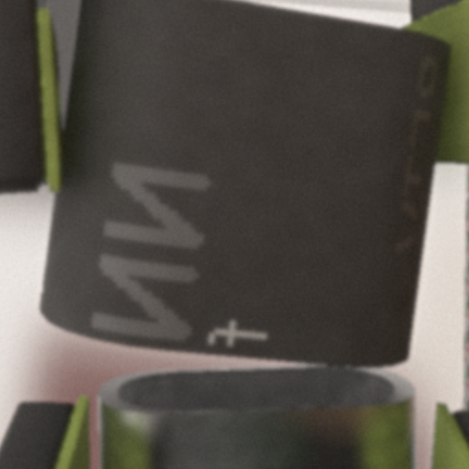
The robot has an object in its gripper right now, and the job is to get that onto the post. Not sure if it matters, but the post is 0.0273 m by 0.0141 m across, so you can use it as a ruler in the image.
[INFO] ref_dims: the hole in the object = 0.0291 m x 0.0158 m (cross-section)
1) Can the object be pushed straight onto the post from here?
Not yet. Tilt the object's rear end 8° left, pivoting on its leading end. Roll it 6° clockwise, as seen from its rear end. Move the object 3 mm right and 4 mm to the near side. Then guide it straight on.
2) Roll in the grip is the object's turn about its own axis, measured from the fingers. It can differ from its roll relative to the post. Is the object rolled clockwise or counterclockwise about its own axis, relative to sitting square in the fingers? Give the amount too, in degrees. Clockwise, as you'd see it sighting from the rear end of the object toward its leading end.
Counterclockwise, 4°
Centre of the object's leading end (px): [225, 330]
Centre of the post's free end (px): [256, 386]
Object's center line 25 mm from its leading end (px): [262, 59]
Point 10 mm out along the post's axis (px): [254, 271]
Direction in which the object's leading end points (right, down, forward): [-0.14, 0.99, 0.00]
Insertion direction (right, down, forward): [0.01, 1.00, 0.00]
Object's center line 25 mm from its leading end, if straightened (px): [221, 57]
